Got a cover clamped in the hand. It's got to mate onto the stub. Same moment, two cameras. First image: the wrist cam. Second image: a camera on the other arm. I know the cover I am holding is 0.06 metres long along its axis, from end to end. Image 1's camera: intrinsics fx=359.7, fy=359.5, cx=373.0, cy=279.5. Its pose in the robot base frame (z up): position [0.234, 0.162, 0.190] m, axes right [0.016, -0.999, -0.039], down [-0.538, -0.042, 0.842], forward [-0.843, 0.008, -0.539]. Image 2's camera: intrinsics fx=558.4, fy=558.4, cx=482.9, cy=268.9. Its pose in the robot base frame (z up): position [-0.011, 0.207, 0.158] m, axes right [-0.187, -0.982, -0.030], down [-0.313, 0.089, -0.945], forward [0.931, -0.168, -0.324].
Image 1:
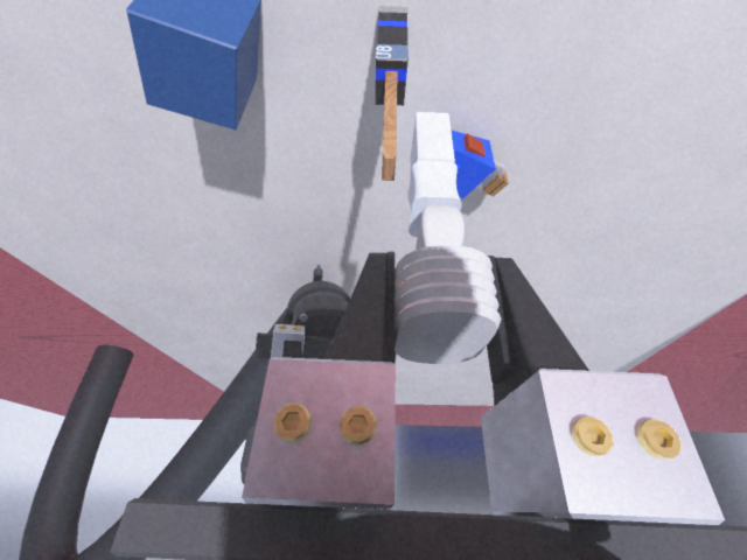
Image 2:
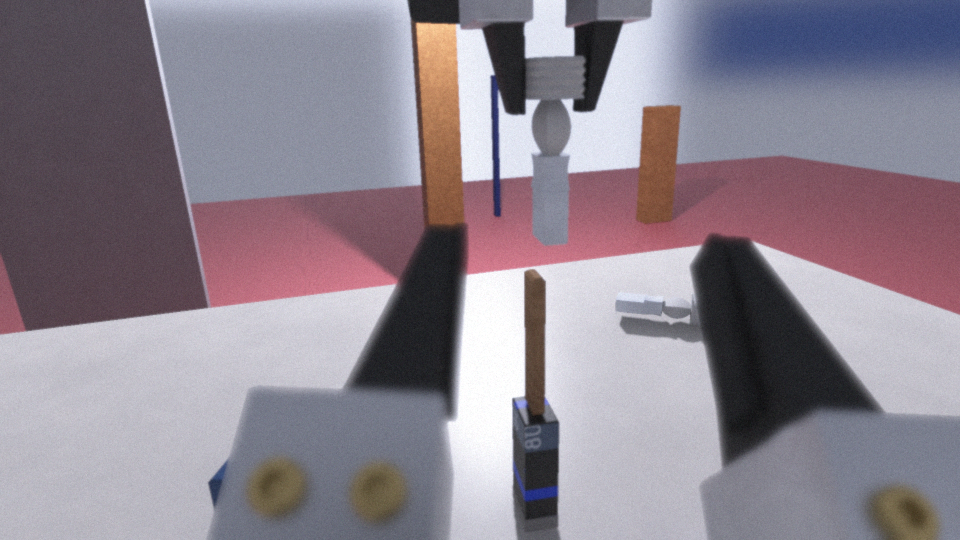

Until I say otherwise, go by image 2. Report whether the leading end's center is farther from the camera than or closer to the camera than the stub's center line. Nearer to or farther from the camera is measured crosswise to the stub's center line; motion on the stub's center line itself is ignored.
Farther

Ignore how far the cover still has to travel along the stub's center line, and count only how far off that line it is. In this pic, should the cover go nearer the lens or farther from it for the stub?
Nearer

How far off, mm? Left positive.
-5.0 mm

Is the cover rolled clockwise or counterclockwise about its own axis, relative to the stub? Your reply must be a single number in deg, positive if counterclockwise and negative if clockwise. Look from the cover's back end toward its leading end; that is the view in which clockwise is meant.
0.0

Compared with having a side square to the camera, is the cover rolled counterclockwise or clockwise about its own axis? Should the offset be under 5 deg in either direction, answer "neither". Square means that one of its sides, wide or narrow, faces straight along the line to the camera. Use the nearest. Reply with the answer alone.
Counterclockwise
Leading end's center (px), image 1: [428, 137]
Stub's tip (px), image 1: [388, 169]
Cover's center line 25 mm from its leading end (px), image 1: [432, 203]
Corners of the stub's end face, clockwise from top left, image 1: [385, 158], [392, 158], [391, 180], [384, 180]
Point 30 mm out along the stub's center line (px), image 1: [386, 242]
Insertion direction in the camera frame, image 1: [0.04, -0.84, 0.54]
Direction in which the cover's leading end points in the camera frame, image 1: [0.04, -0.84, 0.54]
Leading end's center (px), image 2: [549, 239]
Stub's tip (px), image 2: [534, 273]
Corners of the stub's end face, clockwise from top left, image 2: [527, 269], [534, 268], [541, 277], [535, 278]
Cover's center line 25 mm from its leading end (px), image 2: [550, 168]
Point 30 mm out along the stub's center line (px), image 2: [534, 181]
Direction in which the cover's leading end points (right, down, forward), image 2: [0.03, 0.95, 0.32]
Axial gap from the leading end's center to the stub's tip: 6.1 mm
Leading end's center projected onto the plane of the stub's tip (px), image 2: [549, 255]
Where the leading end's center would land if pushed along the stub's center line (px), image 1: [427, 124]
